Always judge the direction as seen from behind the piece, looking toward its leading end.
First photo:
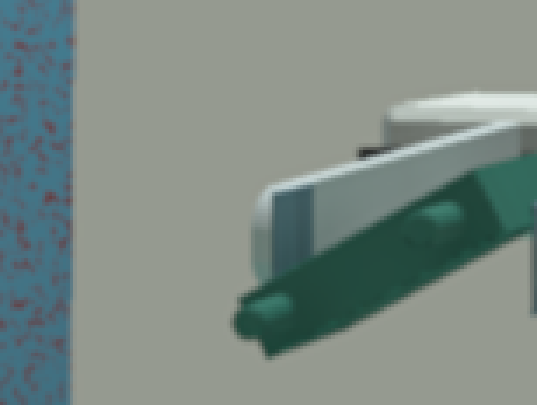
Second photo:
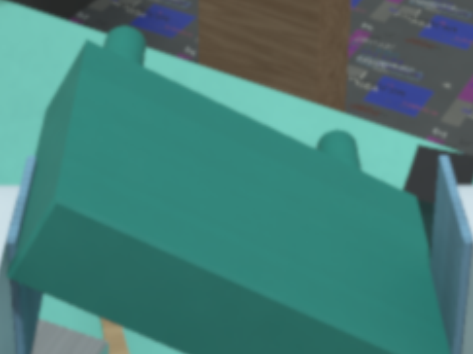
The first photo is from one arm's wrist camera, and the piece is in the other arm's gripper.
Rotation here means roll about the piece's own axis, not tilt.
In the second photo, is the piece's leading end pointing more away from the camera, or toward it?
Away

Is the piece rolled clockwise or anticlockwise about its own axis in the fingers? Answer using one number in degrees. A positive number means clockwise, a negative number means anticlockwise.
29.0

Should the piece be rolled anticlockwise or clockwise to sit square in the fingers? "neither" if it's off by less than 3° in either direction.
Anticlockwise
